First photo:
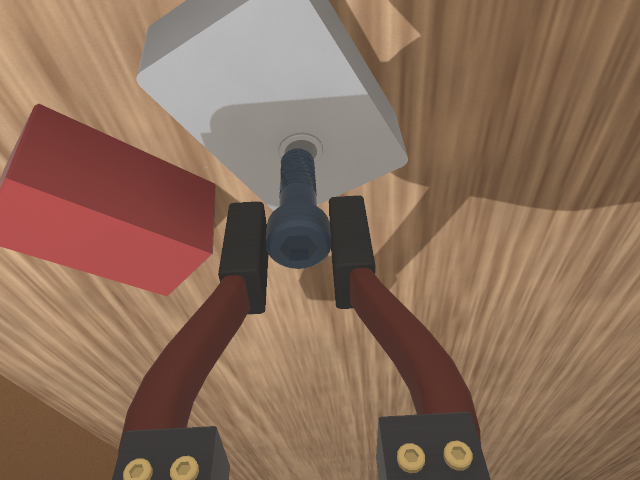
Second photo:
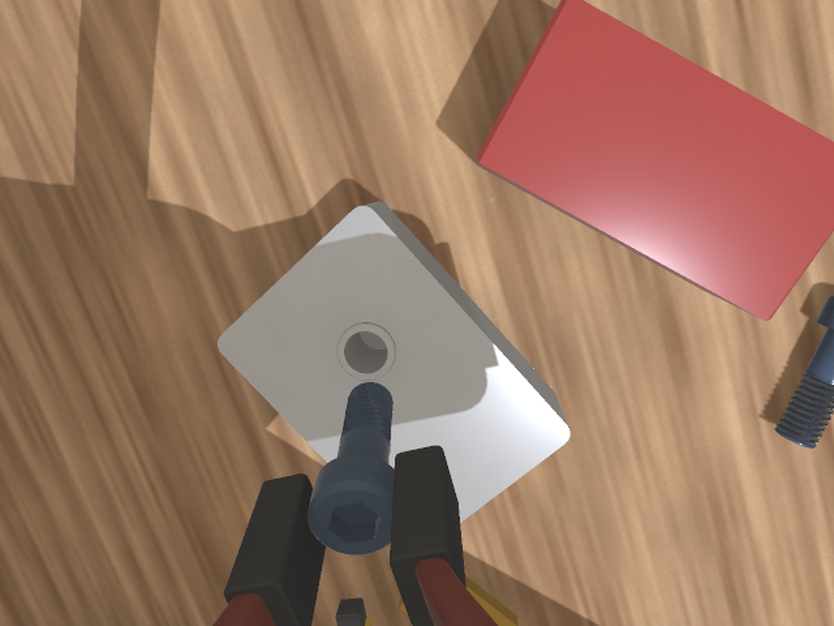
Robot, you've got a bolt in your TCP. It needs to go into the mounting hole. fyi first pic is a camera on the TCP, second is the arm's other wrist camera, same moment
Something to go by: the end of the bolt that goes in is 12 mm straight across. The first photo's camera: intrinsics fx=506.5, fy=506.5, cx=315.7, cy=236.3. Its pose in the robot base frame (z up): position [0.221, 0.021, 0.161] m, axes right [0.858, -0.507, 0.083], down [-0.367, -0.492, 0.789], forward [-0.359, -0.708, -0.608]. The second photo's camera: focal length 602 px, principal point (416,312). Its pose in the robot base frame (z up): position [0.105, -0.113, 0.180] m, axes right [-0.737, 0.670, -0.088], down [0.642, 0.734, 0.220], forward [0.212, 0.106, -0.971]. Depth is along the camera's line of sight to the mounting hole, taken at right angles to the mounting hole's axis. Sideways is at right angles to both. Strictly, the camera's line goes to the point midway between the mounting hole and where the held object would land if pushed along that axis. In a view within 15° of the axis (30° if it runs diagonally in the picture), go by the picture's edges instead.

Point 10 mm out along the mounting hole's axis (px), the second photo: (359,363)
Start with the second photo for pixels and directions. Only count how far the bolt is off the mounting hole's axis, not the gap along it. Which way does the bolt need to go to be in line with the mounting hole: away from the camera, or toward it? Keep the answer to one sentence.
It needs to go toward the camera.
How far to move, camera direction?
6.0 mm toward the camera.
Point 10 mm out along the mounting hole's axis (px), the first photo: (302,171)
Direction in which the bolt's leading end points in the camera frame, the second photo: [0.00, -0.40, 0.92]
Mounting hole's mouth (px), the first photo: (300,152)
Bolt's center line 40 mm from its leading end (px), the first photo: (298,237)
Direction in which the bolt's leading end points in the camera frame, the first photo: [-0.03, -0.65, 0.76]
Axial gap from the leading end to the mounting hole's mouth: 14.7 mm
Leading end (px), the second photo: (370,400)
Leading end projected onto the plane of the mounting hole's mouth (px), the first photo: (295,134)
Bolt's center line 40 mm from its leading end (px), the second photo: (356,506)
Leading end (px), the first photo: (297,162)
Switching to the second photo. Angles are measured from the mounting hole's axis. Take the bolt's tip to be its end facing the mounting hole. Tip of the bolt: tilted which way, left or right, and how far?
9.3° to the left
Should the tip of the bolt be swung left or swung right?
It should be swung right.
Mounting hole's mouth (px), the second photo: (365,352)
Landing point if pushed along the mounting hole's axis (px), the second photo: (379,381)
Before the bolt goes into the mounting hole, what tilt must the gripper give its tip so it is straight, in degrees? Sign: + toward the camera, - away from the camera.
-7.3°
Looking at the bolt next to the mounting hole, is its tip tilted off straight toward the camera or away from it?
Its tip is tilted off toward the camera.
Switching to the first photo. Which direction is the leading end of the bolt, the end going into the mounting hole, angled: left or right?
right
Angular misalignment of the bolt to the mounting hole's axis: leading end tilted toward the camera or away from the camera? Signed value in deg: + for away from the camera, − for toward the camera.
+11.6
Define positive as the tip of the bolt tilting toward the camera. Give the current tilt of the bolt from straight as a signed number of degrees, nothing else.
-11.6
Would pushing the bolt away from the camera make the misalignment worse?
No
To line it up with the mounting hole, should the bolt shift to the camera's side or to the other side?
the other side
